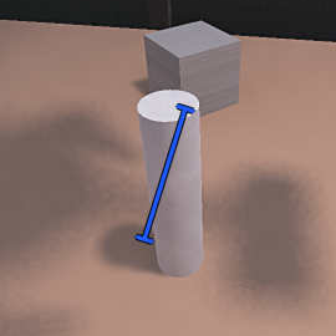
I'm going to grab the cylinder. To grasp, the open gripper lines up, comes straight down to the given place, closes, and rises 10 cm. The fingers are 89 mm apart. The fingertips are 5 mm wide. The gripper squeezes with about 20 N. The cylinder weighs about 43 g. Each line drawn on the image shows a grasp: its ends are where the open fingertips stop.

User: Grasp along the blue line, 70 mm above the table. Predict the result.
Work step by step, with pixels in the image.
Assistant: Open fingertips: (144, 239) and (185, 108)
Way in: clear.
The fingers overlap it by 28 mm from their tips.
Width at the pads: 25 mm
Once gripped, the pads press on it head-on.
Weight: about 43 g
Center of mass: (175, 192), 1 mm horizontally from the middle of where it's gripped
The pads can hold that.
Answer: It's held firmly, and lifts cleanly.
